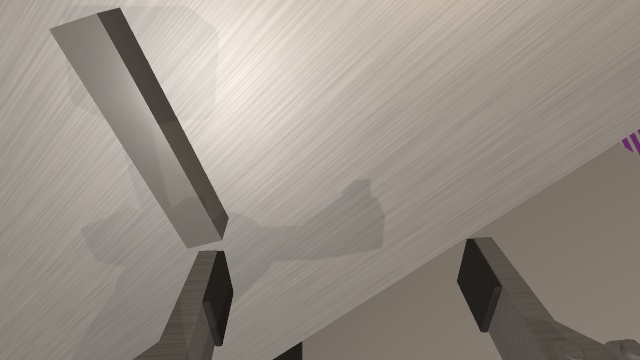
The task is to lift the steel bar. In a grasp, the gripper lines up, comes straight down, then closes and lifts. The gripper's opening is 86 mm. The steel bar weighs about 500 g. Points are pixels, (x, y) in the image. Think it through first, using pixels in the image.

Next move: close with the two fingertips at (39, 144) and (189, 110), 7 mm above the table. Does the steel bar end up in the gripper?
Way in: clear.
The fingers overlap it by 15 mm from their tips.
Width at the pads: 24 mm
Once gripped, the pads press on it head-on.
Weight: about 500 g
Center of mass: (158, 143), 13 mm horizontally from the middle of where it's gripped
The pads can hold that.
Answer: Yes.
